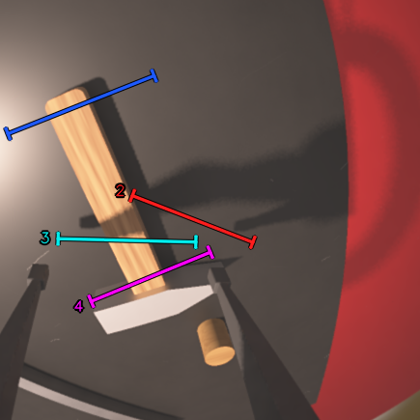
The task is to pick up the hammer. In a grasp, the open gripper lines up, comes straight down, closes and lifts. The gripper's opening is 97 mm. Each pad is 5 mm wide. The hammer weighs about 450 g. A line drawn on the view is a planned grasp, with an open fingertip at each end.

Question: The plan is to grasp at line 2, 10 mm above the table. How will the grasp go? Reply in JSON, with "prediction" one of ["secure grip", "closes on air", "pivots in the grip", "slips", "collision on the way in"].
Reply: {"prediction": "collision on the way in"}
